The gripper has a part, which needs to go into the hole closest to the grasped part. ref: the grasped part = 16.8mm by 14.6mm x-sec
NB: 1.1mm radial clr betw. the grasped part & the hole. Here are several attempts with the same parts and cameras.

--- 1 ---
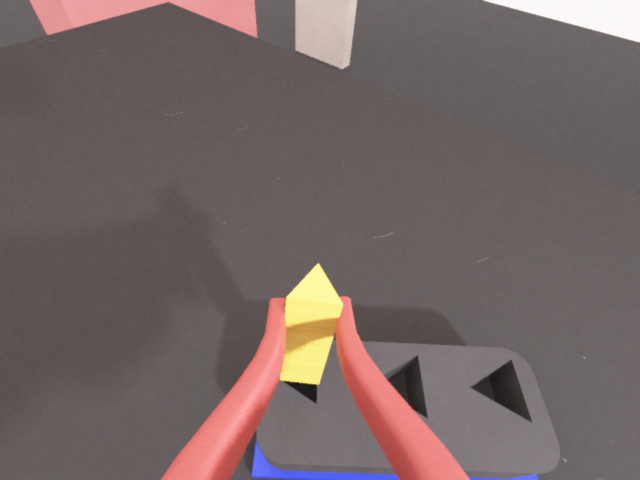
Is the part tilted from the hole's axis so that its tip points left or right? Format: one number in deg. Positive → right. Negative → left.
-3
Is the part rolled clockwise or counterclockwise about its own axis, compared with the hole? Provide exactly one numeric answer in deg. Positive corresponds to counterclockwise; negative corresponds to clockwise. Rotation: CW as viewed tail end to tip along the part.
+27
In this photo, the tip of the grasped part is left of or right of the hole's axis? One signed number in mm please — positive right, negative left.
-2

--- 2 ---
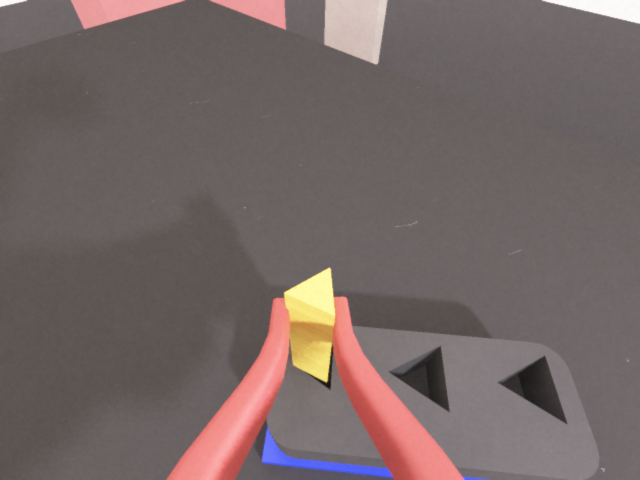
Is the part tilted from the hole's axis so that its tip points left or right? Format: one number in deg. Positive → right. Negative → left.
0
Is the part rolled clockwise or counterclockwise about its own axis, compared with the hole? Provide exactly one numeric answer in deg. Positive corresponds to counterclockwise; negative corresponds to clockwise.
+9
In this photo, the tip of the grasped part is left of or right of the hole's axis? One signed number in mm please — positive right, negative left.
-2

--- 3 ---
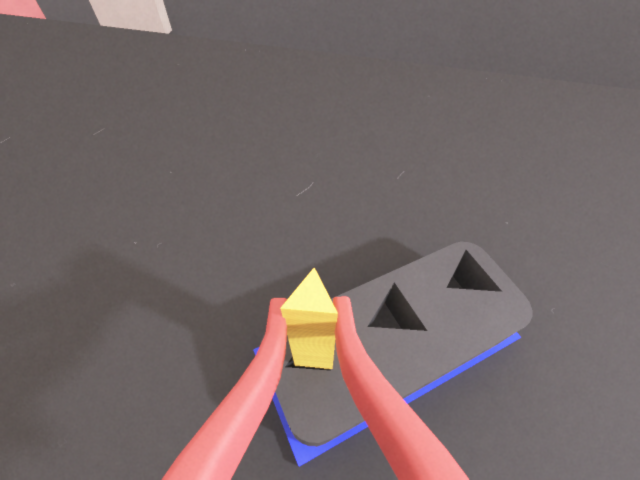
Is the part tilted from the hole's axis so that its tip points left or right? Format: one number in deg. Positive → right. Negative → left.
+2
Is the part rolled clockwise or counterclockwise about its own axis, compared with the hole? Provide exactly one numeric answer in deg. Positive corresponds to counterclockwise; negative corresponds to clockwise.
-2
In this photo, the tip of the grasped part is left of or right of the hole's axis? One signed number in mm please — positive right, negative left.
+3

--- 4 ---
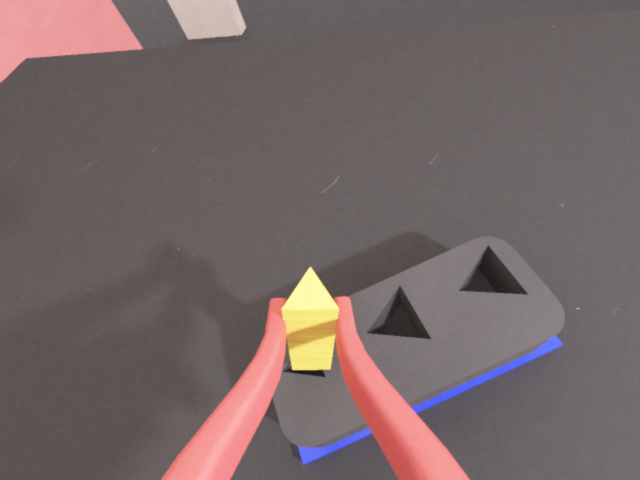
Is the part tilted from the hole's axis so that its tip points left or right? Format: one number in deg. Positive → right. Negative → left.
-13
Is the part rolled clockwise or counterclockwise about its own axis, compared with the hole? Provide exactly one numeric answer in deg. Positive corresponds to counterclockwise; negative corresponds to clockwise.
+10
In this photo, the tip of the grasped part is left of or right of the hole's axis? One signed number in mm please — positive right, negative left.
+4
